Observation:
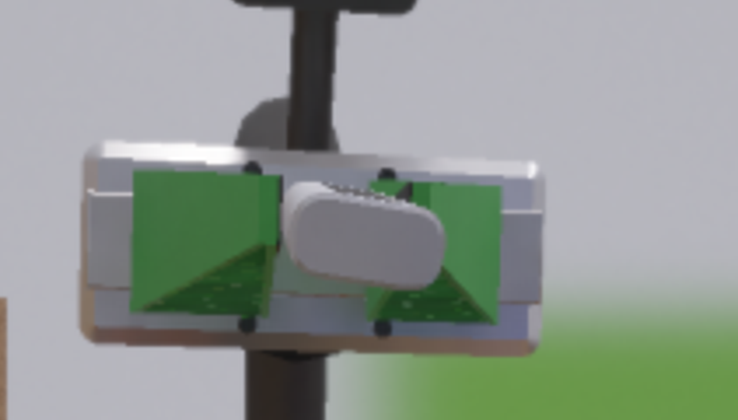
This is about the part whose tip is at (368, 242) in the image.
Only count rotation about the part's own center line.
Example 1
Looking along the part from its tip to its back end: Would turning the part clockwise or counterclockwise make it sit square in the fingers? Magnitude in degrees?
7° counterclockwise
